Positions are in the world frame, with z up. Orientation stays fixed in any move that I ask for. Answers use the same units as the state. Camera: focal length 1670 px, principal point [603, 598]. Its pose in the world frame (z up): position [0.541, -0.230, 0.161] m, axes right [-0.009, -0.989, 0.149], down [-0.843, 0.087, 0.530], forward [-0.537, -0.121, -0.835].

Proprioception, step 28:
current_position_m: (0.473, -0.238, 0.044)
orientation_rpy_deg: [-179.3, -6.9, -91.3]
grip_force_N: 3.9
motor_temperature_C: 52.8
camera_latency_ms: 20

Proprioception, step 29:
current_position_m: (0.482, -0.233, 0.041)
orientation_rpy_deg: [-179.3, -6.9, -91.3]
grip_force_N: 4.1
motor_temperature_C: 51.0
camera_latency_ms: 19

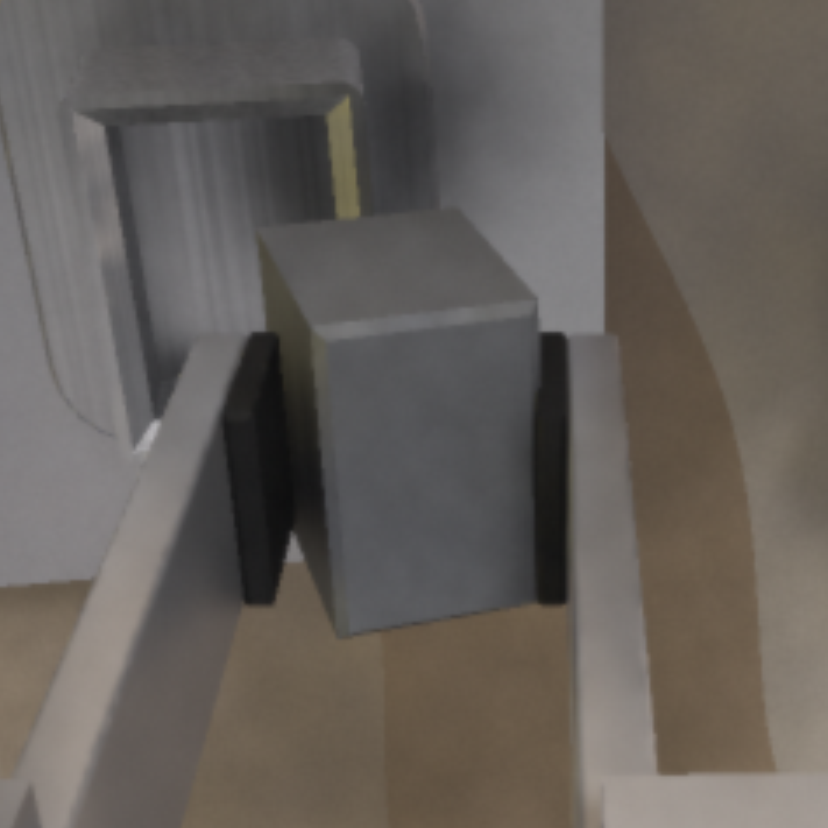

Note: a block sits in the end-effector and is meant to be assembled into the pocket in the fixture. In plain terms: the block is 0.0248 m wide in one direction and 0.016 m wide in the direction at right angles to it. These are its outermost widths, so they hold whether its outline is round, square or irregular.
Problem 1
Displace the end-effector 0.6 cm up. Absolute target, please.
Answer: (0.482, -0.233, 0.047)

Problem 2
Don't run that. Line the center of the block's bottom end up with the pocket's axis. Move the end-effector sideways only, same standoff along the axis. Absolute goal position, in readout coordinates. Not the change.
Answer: (0.485, -0.222, 0.041)

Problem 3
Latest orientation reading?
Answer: [-179.3, -6.9, -91.3]

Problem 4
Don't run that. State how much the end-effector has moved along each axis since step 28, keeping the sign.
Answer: (0.009, 0.005, -0.003)
